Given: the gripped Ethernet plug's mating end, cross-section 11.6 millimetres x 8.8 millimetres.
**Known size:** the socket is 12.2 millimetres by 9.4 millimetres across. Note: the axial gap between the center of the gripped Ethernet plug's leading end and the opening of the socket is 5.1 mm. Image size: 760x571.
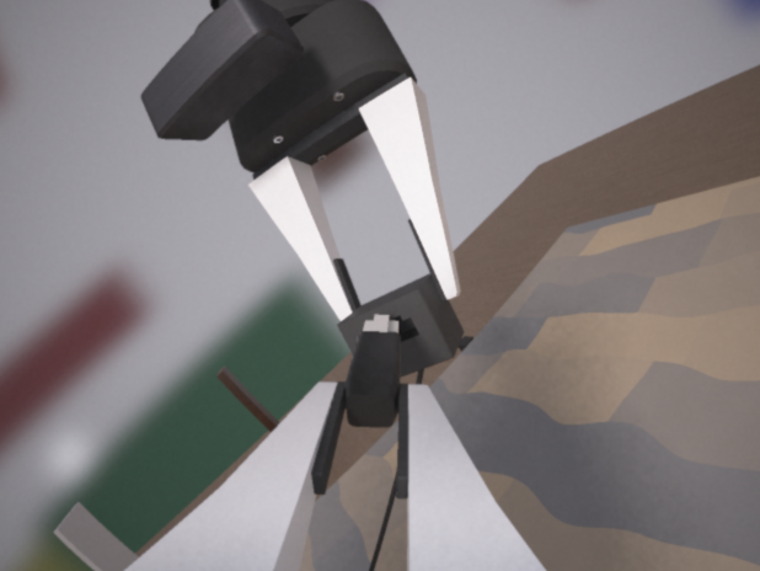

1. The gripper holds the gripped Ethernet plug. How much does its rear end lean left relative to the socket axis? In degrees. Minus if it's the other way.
-15
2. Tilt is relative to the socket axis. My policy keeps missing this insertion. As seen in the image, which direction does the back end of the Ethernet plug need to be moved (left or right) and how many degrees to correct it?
Left, 15 degrees
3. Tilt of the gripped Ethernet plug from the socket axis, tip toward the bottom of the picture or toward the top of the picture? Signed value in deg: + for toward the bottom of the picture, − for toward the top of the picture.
-3
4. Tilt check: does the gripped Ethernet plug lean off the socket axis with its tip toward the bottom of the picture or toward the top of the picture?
Up
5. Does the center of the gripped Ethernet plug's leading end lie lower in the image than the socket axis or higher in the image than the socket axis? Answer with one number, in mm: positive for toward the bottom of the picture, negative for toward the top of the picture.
-2.4
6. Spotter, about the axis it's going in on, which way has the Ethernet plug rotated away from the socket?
Clockwise
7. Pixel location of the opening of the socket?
(400, 332)
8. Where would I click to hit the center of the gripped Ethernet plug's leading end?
(381, 329)
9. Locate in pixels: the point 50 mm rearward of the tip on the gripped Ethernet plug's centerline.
(370, 407)
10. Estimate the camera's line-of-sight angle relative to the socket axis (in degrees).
26°
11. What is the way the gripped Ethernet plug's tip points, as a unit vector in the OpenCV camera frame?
[0.03, -0.26, 0.96]
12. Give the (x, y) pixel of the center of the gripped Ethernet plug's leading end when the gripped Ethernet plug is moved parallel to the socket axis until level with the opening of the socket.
(386, 324)
